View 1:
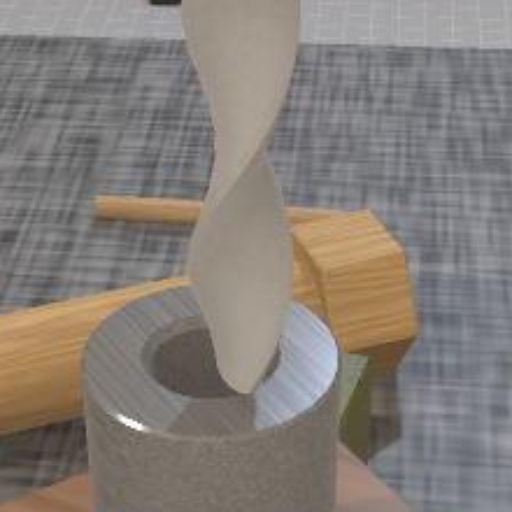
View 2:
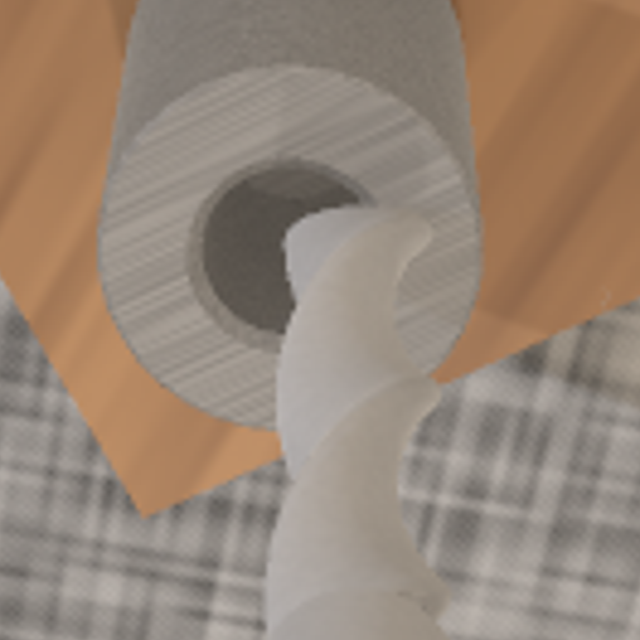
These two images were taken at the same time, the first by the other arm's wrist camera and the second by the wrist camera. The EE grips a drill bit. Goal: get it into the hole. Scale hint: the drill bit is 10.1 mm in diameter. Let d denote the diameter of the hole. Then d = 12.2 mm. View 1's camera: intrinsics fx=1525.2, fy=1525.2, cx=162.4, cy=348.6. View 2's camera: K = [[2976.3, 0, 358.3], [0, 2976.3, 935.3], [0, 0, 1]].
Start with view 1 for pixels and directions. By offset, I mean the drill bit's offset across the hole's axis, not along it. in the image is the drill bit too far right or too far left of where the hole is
too far right

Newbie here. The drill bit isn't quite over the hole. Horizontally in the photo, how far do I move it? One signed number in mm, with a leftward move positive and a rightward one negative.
+3 mm

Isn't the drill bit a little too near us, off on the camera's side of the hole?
Yes
